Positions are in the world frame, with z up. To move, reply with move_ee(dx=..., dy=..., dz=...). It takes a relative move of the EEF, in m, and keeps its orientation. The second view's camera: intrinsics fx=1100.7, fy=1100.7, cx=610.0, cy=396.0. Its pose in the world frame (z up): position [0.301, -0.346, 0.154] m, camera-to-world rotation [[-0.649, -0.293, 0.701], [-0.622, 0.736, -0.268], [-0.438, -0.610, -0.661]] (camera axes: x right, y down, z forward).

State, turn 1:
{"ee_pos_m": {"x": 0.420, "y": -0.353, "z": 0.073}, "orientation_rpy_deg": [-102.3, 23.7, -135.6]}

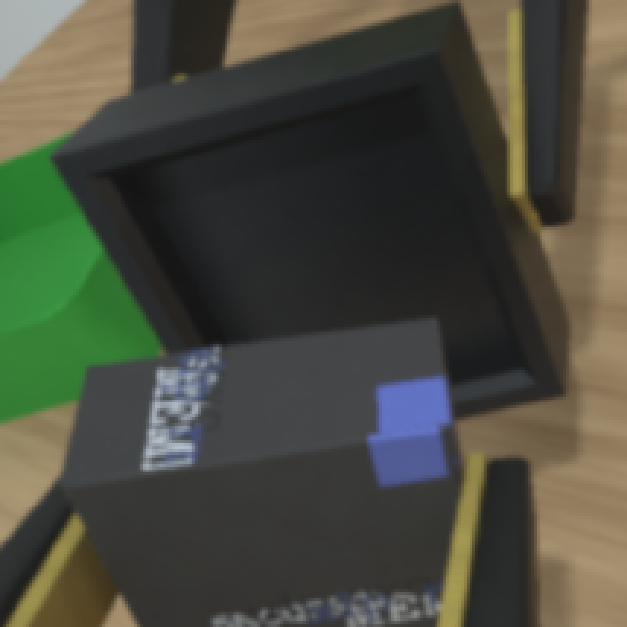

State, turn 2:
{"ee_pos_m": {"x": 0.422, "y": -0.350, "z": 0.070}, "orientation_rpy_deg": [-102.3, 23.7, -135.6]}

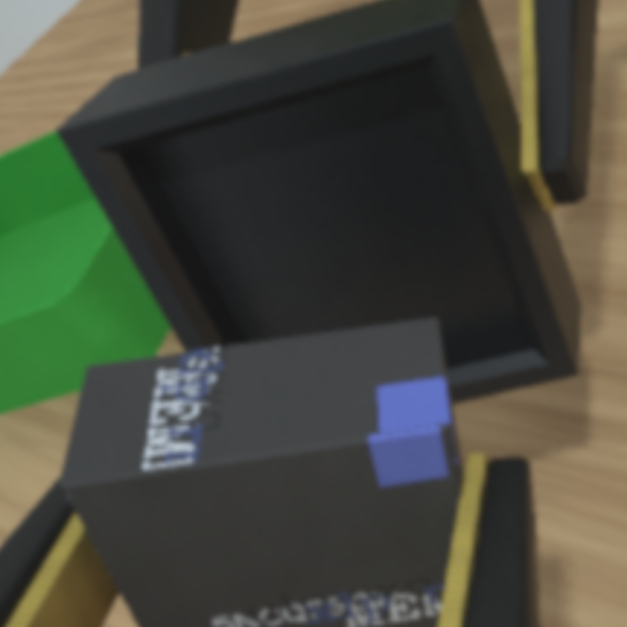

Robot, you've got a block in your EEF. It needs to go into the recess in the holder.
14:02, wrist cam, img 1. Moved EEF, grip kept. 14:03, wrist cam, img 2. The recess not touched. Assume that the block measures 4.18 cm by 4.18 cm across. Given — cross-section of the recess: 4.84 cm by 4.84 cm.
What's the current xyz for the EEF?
{"x": 0.422, "y": -0.350, "z": 0.070}
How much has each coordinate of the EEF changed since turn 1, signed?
{"x": 0.002, "y": 0.003, "z": -0.003}
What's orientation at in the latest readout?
[-102.3, 23.7, -135.6]
